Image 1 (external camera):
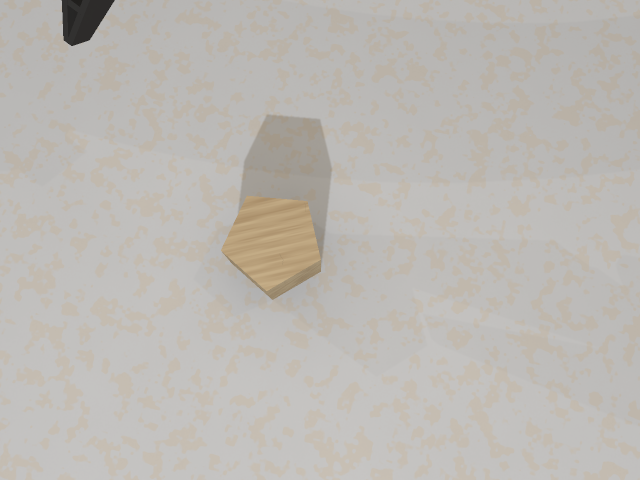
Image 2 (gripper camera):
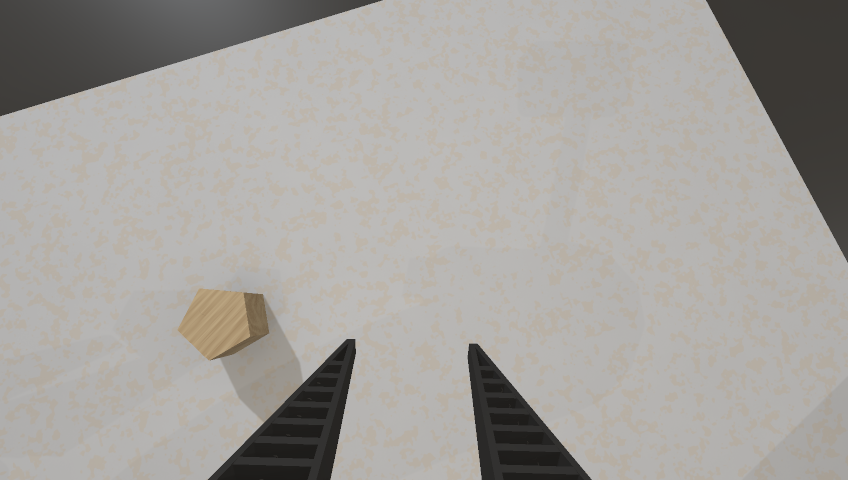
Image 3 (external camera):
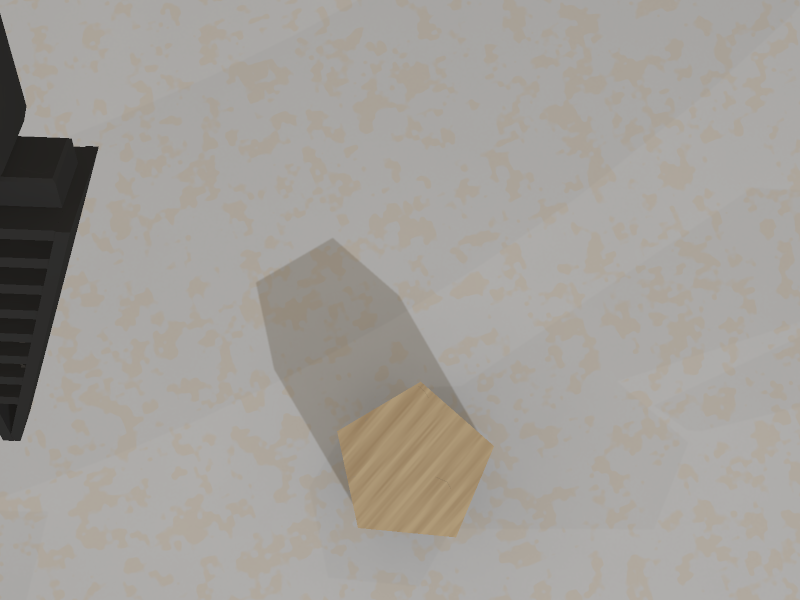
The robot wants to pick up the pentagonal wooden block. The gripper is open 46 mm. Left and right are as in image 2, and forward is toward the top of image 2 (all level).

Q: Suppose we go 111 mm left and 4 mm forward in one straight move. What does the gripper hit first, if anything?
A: Nothing
